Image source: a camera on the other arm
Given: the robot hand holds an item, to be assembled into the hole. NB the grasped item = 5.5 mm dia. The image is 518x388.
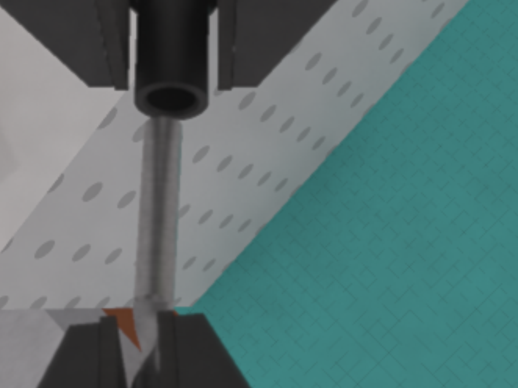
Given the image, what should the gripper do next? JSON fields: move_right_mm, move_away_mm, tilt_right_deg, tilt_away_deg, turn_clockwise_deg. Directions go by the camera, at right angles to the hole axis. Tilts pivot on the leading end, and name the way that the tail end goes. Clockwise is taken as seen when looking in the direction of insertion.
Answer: {"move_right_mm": 1.0, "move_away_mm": -1.0, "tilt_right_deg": 2, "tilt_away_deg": -3, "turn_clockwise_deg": 0}
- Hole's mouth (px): (171, 102)
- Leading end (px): (163, 122)
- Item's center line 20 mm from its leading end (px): (156, 256)
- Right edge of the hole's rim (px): (196, 102)
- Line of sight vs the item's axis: 63°
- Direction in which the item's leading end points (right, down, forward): [0.04, -0.96, 0.28]
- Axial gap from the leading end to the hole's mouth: 2.6 mm
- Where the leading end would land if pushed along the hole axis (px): (163, 105)
